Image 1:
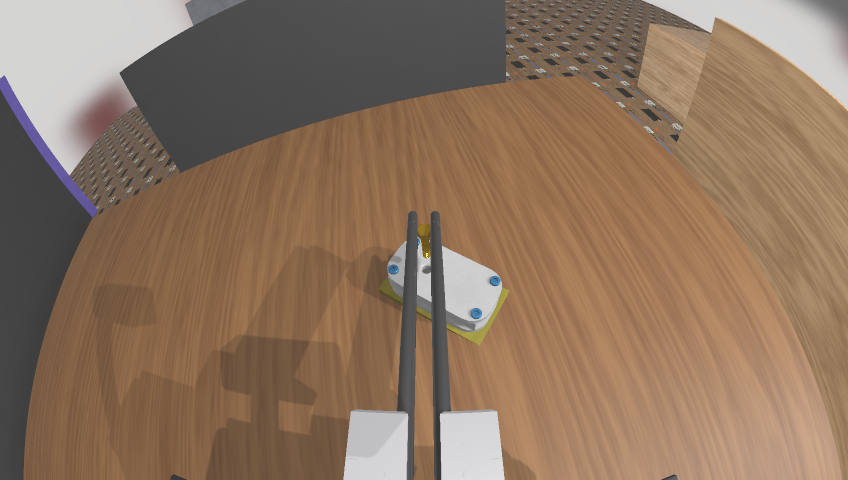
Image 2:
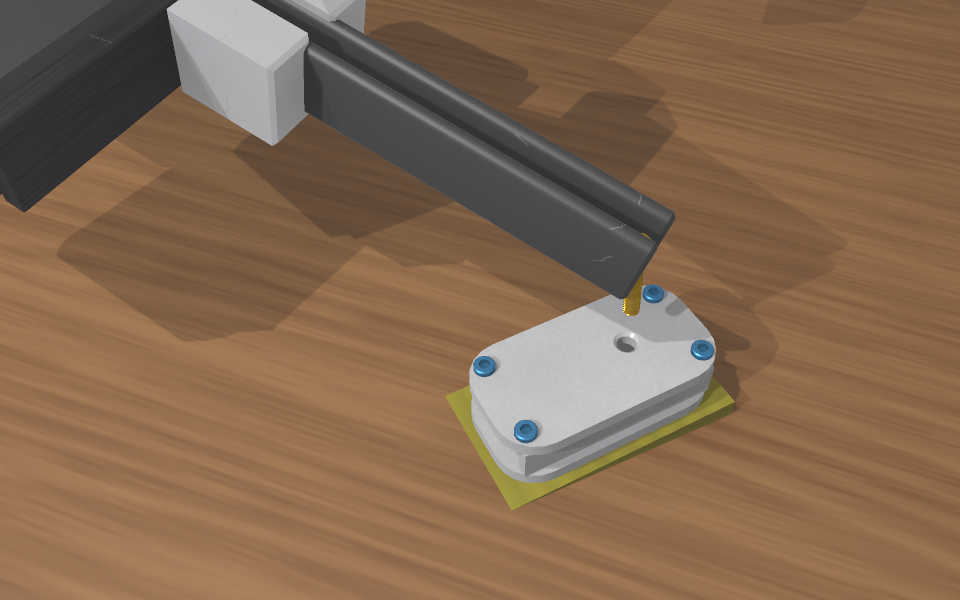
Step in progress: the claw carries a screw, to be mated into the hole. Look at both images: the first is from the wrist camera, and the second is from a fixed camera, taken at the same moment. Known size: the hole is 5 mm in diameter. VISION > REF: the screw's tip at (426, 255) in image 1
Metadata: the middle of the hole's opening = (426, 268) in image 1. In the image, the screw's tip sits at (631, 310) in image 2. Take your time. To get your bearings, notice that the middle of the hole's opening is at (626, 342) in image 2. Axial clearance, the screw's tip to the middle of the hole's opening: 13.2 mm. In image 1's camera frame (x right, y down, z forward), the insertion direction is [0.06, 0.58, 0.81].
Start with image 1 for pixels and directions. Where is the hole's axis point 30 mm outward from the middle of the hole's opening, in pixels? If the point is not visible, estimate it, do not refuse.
(422, 234)

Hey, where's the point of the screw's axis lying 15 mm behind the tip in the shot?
(425, 238)

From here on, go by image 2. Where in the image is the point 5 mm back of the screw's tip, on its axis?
(632, 295)

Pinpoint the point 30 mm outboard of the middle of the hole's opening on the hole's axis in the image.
(640, 258)

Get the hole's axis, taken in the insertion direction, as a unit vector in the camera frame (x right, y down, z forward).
[0.03, 0.65, 0.76]

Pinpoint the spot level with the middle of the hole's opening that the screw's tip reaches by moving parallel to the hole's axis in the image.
(625, 344)

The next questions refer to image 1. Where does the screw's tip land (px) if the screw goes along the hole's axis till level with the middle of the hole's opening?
(428, 268)

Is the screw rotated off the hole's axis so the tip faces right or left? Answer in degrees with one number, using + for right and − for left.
0

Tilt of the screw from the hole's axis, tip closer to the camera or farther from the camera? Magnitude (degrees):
2 deg farther

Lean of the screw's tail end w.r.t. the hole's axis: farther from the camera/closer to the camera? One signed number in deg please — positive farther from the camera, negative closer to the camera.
-2
